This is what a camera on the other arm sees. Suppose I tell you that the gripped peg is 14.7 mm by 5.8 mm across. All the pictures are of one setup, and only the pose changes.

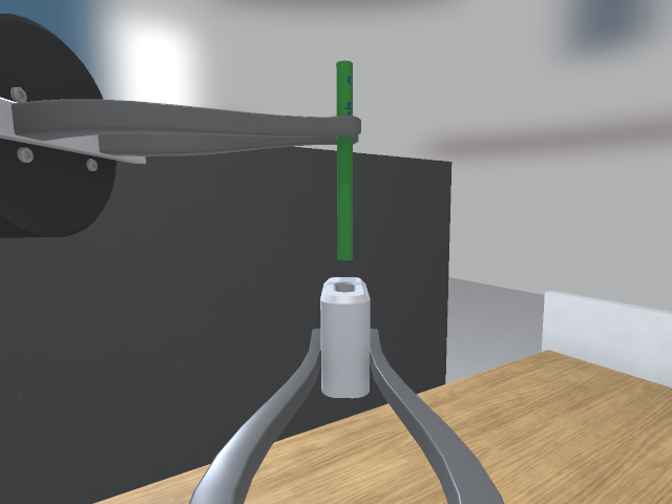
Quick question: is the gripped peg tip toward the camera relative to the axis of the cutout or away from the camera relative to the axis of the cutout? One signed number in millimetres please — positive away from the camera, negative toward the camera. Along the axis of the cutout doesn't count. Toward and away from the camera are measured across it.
0
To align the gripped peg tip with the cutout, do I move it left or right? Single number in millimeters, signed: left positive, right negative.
0
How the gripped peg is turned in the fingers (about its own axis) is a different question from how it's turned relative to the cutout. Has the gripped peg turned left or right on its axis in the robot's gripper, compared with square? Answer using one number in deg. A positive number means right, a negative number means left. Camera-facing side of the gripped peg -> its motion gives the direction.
0
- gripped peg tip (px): (345, 257)
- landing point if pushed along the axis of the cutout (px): (345, 286)
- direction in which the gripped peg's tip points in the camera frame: [0.01, 0.99, 0.13]

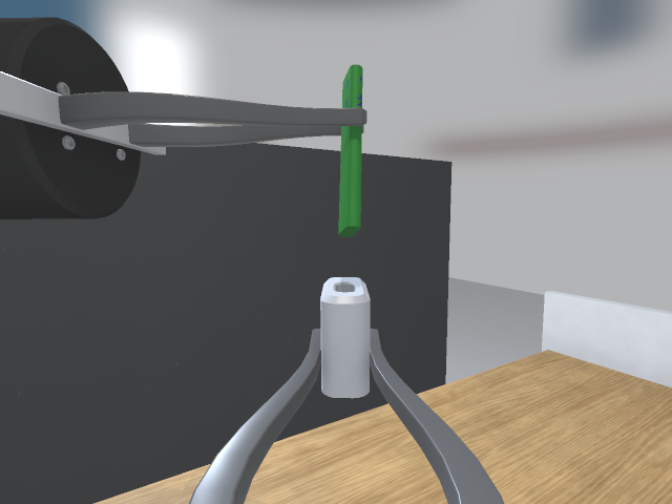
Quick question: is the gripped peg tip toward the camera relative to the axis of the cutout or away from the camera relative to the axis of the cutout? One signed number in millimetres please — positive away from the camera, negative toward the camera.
-1
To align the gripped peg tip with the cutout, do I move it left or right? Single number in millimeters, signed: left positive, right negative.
2
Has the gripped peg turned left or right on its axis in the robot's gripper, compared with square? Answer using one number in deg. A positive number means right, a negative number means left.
16
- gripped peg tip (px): (349, 231)
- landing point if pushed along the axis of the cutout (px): (349, 287)
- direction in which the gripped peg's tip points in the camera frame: [-0.03, 0.97, -0.25]

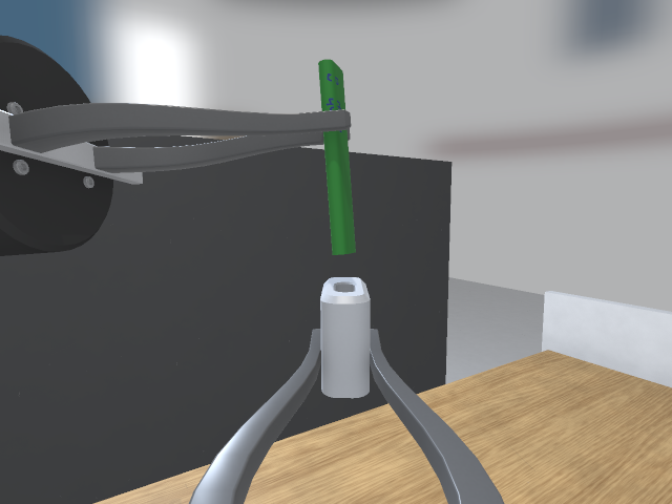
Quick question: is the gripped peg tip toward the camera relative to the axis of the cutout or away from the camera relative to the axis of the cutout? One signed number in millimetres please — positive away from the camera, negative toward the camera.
-3
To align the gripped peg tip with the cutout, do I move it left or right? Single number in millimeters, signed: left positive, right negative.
0
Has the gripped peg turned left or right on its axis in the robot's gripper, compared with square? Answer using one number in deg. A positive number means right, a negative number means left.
-21
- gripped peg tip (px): (344, 253)
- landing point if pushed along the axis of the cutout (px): (344, 288)
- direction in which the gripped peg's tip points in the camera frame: [0.07, 1.00, 0.03]

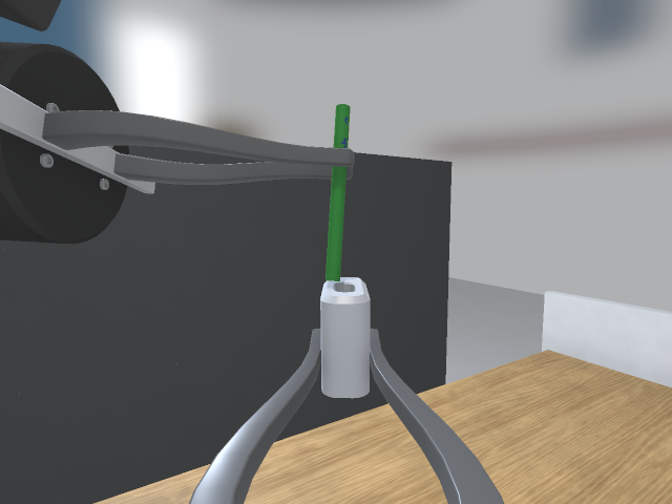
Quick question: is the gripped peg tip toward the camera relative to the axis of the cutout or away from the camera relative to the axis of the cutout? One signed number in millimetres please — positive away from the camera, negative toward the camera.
3
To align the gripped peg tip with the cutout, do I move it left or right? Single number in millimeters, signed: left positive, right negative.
-5
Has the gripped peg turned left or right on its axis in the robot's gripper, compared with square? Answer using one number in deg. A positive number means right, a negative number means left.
0
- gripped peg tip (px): (332, 281)
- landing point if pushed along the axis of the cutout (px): (333, 285)
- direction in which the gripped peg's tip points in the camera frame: [-0.06, 1.00, -0.08]

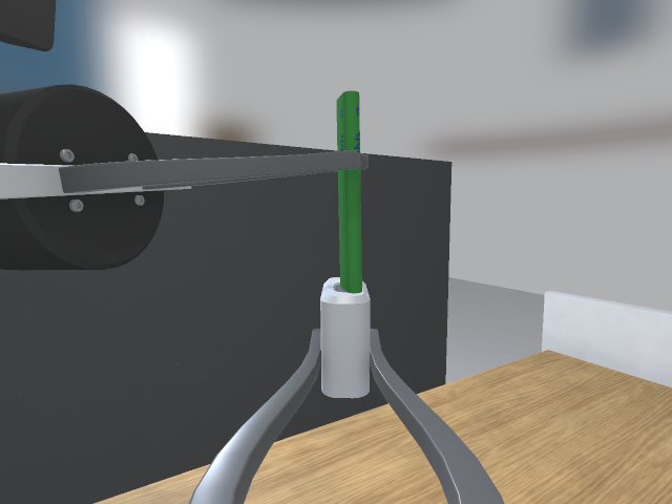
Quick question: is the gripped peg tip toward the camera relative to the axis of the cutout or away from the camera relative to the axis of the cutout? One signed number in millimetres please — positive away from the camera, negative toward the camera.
-5
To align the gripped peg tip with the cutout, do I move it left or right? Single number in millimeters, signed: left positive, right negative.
2
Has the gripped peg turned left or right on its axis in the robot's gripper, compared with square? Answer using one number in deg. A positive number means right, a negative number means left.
28
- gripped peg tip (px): (350, 288)
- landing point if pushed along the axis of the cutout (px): (350, 289)
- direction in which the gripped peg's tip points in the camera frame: [0.02, 0.99, 0.13]
